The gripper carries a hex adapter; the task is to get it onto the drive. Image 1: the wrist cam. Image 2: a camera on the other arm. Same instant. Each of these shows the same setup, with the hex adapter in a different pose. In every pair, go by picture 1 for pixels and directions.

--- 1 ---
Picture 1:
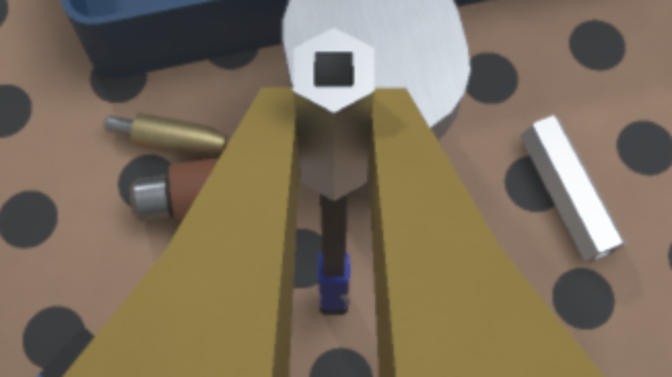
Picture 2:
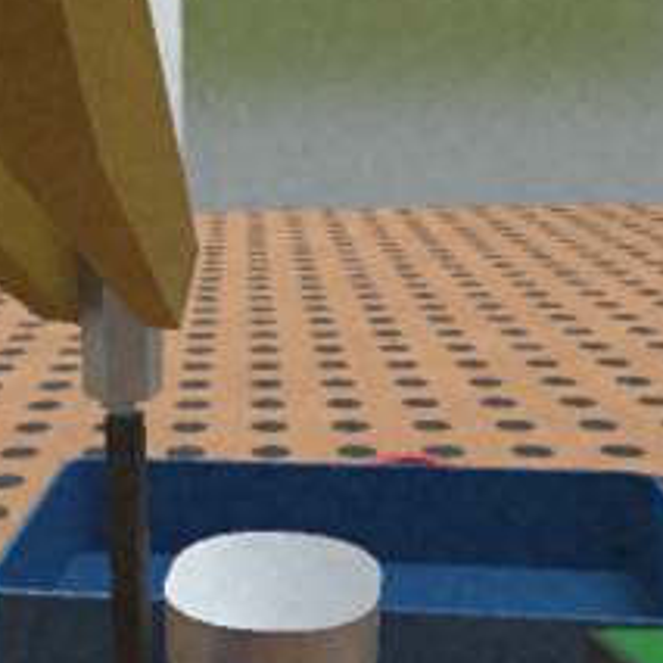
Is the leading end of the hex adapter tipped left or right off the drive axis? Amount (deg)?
0°
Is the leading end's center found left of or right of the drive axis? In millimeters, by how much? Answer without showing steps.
0.0 mm
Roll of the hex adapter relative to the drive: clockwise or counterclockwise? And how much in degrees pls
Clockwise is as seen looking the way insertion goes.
0°
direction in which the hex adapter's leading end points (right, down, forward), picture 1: [0.00, 0.37, 0.93]

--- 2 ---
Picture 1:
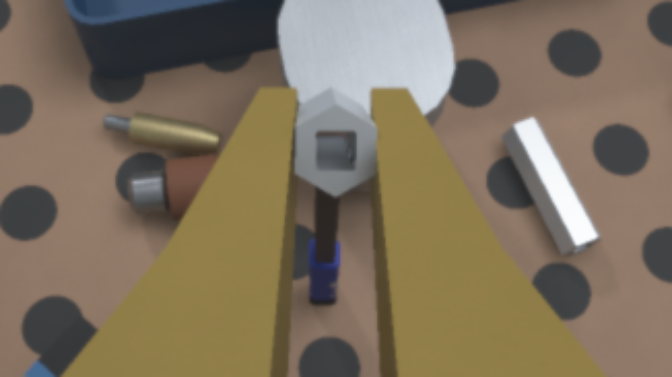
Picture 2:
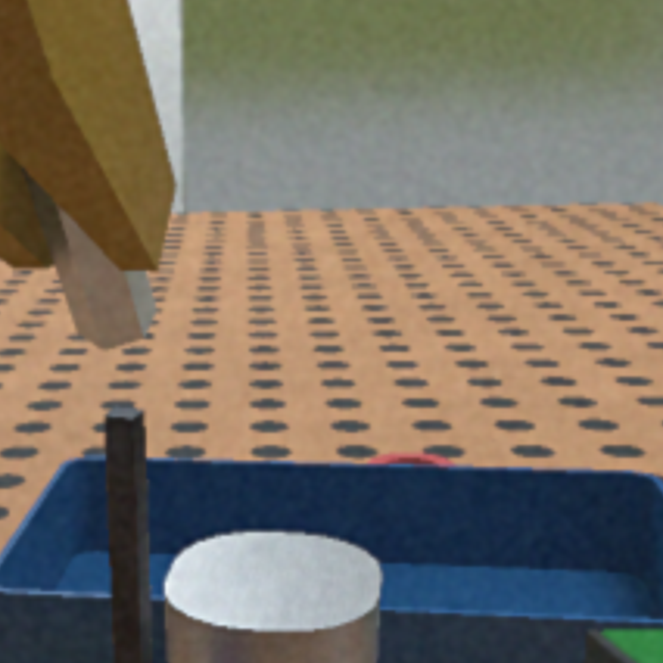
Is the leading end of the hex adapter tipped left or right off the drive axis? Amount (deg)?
left, 1°
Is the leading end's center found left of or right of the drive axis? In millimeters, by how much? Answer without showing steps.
right, 0.1 mm
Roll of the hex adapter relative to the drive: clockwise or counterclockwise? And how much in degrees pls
0°
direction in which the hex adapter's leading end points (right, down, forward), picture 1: [-0.02, -0.10, 1.00]

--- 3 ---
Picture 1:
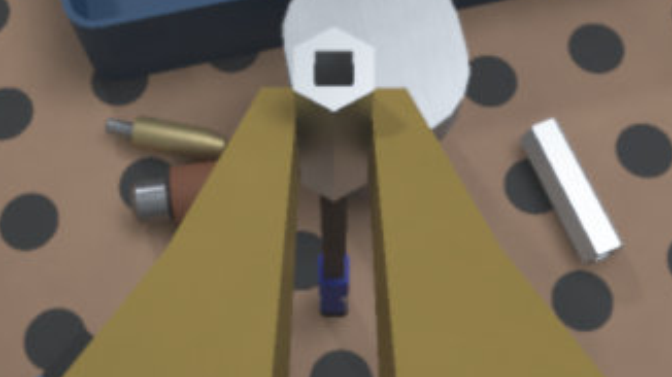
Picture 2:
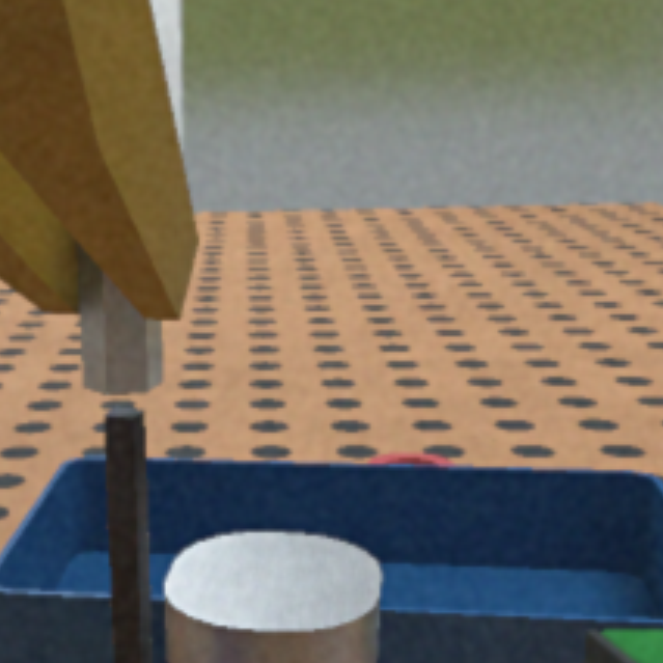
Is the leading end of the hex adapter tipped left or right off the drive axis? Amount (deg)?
0°
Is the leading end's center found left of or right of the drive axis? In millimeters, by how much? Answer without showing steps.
0.0 mm
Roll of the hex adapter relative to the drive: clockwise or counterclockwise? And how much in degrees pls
0°
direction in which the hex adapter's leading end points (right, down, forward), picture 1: [0.00, 0.38, 0.93]
